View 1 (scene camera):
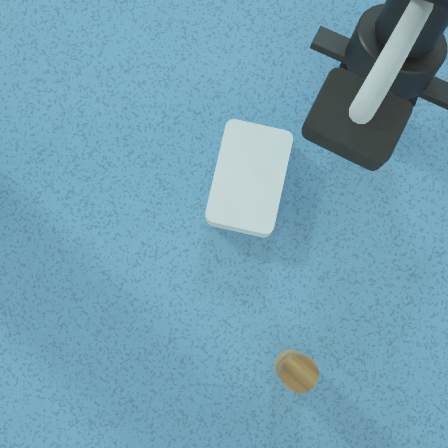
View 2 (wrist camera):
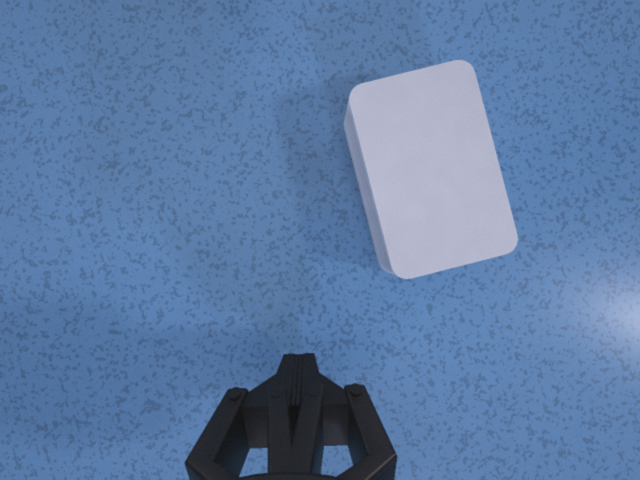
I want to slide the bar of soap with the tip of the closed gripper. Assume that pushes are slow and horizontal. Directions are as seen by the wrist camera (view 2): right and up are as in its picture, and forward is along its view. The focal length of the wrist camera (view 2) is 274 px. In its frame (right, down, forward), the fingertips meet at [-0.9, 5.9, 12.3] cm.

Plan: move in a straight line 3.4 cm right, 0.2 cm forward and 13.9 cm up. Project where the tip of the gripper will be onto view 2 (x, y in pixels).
[374, 64]

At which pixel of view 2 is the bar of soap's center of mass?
[422, 176]

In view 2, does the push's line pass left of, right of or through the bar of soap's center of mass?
Left of it

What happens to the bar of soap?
It slides, and turns clockwise by about 10° (seen from above).

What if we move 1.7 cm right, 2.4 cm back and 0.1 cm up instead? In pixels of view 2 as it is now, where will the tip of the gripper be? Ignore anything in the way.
[342, 402]

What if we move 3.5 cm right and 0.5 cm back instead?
[380, 378]
